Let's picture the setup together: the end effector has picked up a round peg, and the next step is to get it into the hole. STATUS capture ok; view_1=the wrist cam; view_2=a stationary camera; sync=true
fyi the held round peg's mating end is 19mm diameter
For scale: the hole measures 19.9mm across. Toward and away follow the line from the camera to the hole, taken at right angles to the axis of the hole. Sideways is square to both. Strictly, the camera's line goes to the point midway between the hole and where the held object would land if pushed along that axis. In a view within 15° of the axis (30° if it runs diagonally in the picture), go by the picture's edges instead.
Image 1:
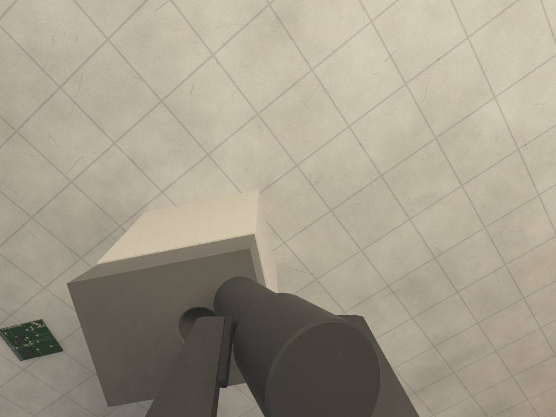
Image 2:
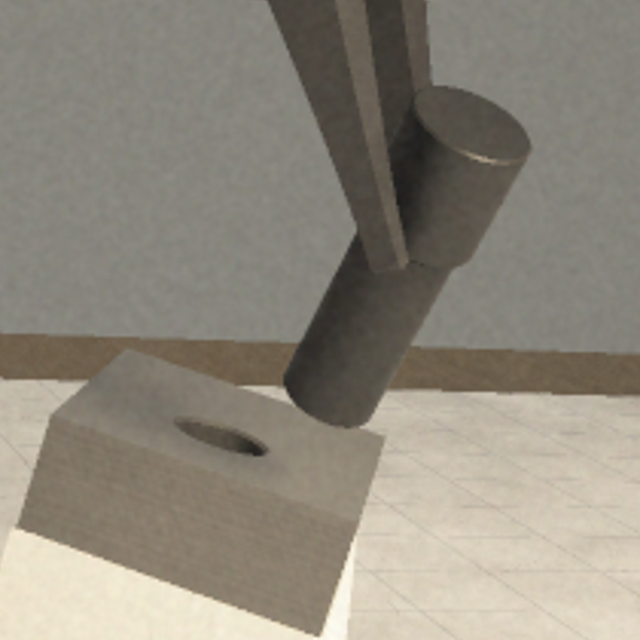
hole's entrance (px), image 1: [199, 328]
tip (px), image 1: [238, 301]
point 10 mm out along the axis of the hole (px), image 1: [193, 341]
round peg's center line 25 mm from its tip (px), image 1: [258, 320]
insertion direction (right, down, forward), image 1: [0.00, -0.17, 0.99]
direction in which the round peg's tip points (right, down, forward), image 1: [-0.35, 0.06, 0.93]
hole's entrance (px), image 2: [221, 435]
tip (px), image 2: [328, 394]
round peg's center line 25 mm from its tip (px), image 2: [379, 298]
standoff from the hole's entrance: 21.2 mm
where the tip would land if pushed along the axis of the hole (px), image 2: [295, 493]
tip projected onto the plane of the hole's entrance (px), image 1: [245, 279]
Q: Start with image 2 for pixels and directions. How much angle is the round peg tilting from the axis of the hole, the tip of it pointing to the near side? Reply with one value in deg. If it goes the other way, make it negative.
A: -24
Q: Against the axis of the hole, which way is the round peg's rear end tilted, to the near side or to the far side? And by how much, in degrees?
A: 24 degrees to the near side
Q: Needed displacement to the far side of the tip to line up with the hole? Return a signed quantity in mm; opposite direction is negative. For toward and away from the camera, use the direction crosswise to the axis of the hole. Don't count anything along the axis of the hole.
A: 26.5
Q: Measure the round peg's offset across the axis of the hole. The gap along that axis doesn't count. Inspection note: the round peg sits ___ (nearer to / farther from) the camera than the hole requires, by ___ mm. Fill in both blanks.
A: Nearer to, 26.5 mm
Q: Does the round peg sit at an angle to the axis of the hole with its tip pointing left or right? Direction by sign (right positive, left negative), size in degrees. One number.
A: -7
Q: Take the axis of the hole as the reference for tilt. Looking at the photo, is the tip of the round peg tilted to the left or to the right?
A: To the left.
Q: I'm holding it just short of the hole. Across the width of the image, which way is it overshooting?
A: To the right.
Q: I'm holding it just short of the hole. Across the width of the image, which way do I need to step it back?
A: To the left.
